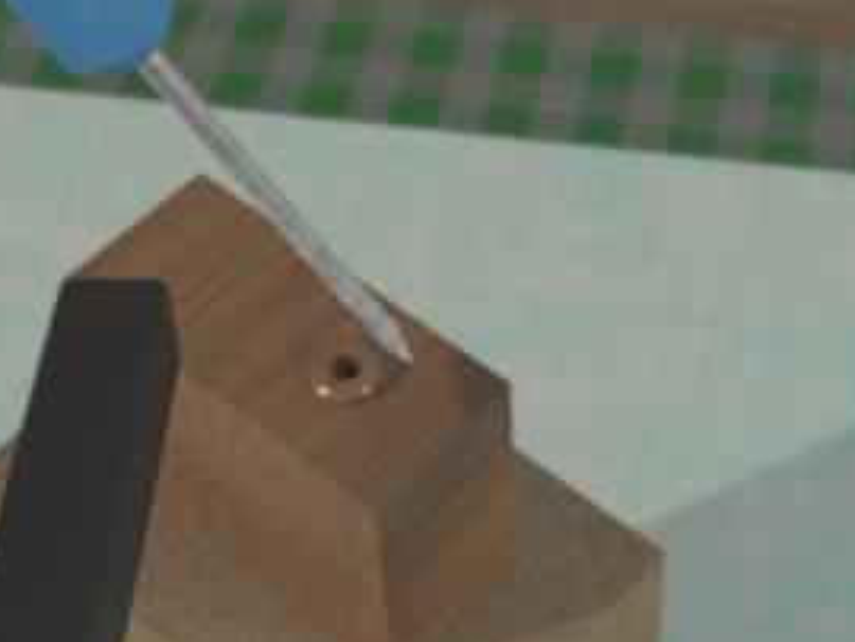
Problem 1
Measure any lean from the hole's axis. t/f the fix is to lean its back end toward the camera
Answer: true
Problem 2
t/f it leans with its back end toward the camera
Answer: false
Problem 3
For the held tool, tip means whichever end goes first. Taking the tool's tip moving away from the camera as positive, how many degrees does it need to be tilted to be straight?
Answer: 12°
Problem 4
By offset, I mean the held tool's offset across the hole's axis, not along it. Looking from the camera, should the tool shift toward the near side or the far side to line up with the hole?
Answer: Far side
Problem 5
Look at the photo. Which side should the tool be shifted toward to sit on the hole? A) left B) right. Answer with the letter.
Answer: A
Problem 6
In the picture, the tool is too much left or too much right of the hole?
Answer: Too much right
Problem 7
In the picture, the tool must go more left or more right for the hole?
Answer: More left
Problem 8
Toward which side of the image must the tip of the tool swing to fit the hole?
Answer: Left
